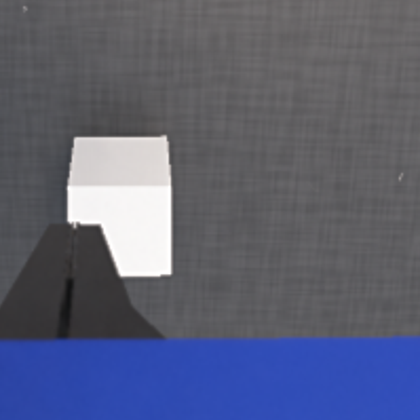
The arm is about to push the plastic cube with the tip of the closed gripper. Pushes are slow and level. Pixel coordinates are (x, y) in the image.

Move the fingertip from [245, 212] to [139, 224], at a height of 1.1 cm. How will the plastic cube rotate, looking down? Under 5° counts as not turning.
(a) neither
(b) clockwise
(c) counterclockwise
b
